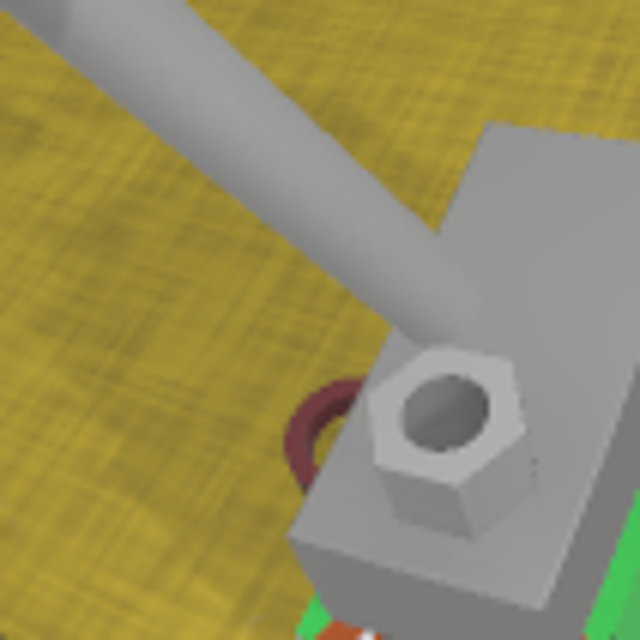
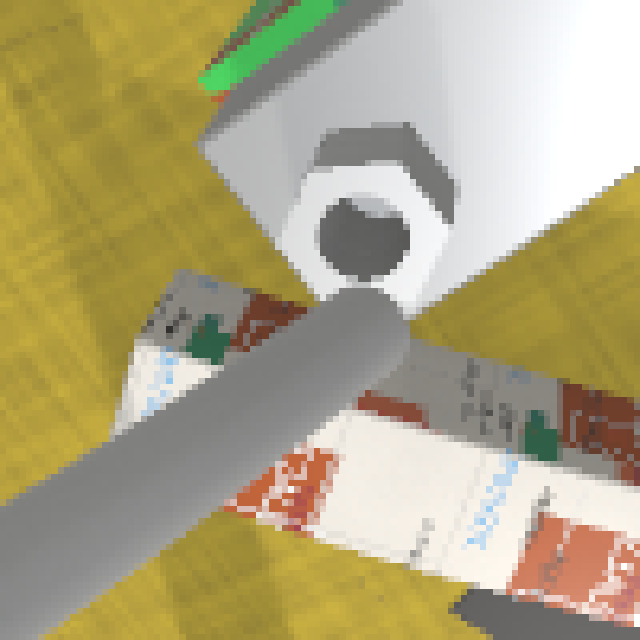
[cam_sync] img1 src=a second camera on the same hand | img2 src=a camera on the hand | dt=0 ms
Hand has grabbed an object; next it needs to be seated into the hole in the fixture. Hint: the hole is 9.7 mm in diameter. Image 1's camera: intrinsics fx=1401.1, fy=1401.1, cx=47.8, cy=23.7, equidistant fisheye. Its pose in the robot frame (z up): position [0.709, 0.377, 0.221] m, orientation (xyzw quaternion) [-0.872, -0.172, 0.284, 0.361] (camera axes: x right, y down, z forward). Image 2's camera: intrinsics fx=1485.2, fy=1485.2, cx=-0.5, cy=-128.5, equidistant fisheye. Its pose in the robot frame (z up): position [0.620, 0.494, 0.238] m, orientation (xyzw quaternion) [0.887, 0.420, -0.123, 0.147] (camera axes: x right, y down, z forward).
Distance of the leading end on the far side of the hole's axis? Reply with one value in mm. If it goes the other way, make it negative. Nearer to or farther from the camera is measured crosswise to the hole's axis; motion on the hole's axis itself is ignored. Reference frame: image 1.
0
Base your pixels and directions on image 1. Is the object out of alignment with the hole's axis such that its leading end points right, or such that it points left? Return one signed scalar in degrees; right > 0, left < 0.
20
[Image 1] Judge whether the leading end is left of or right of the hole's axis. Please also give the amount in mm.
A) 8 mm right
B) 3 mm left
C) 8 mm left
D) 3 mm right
D
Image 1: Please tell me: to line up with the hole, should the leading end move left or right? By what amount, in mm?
3 mm left
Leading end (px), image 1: (441, 304)
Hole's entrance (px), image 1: (445, 412)
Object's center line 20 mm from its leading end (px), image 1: (329, 207)
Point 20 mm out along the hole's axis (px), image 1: (410, 302)
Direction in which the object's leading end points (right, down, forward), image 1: [0.67, 0.55, 0.50]
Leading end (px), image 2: (365, 330)
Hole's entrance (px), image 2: (363, 238)
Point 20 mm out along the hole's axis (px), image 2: (337, 322)
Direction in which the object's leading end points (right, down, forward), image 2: [0.64, -0.08, 0.76]
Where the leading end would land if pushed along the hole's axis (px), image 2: (386, 250)
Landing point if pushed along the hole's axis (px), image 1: (471, 408)
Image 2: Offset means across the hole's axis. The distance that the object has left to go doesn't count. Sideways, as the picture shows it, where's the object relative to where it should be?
Too far right
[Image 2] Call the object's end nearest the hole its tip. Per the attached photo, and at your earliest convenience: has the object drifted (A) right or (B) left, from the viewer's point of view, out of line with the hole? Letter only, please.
A
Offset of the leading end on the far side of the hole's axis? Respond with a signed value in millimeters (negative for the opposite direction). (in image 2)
1
